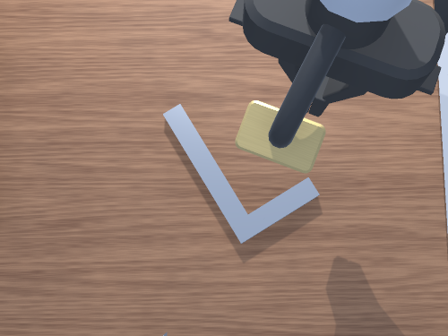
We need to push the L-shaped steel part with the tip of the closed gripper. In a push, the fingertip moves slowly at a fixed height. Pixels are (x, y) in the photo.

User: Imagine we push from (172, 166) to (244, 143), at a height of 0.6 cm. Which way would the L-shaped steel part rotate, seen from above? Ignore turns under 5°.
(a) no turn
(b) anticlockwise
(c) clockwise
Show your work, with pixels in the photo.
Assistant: In the photo, it goes mostly right.
The center of mass is at (233, 183).
The push's line passes above the center of mass.
Pushing right, above the center of mass, turns it clockwise.
Answer: c
